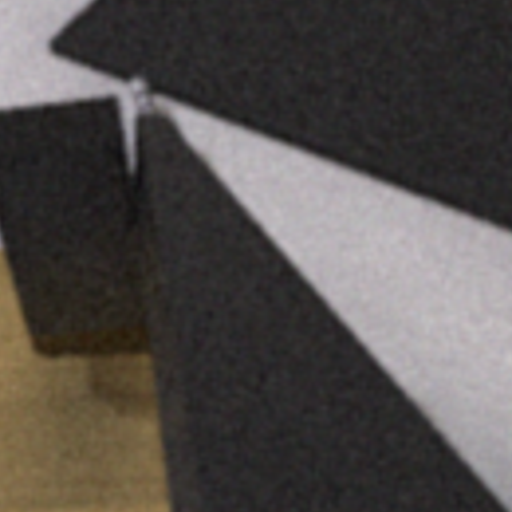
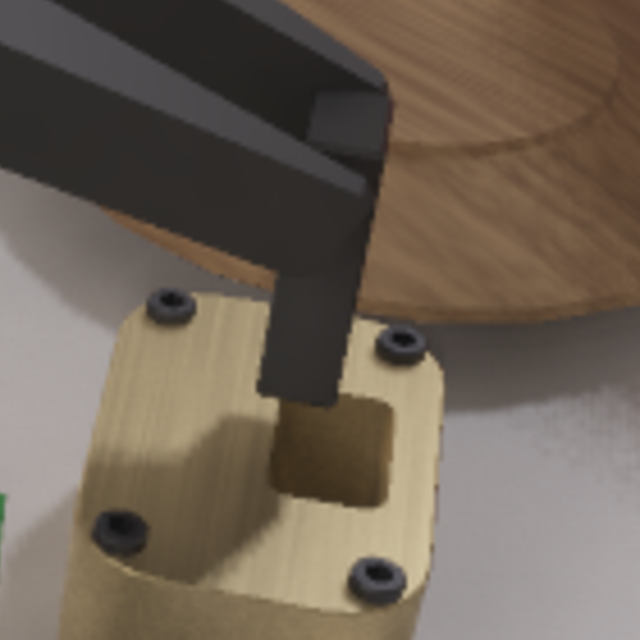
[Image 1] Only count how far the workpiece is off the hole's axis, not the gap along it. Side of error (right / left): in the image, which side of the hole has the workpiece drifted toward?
Left
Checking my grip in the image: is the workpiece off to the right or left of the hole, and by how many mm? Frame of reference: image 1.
Left, 2 mm
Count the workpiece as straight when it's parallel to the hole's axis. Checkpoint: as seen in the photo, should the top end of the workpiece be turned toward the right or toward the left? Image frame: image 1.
right
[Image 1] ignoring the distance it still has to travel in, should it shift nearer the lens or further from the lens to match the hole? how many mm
further from the lens, 5 mm
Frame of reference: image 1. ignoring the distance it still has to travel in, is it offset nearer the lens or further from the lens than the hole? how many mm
nearer the lens, 5 mm
